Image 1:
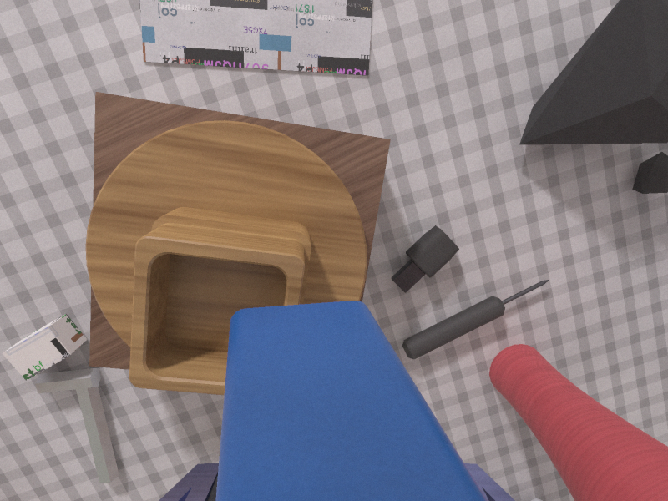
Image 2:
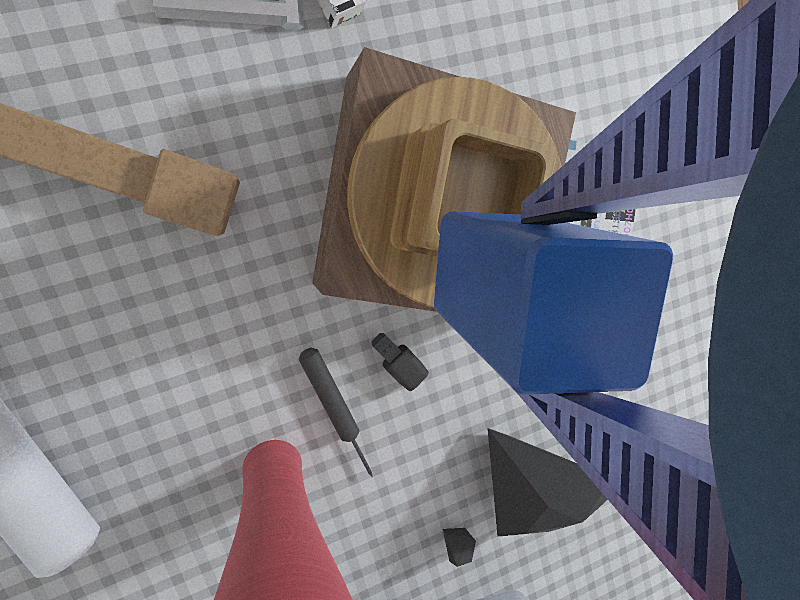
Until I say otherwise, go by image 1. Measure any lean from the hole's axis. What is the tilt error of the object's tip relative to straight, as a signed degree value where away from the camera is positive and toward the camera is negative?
-2°

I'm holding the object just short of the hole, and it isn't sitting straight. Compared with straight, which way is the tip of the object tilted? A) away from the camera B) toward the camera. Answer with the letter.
B

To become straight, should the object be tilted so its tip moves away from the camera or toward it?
It should be tilted so its tip moves away from the camera.

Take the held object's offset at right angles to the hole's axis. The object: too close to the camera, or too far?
Too far

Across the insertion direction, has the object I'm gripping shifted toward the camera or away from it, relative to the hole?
It has shifted away from the camera.

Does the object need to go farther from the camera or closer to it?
Closer to the camera, by 1.1 mm.

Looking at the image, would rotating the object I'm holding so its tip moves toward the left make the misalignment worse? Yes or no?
Yes

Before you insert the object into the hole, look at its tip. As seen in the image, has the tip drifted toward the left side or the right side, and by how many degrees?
The left side, 7 degrees

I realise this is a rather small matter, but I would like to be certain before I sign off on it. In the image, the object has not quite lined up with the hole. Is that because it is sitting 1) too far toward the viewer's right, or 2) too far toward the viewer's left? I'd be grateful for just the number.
1

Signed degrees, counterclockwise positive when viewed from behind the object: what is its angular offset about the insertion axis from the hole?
+9
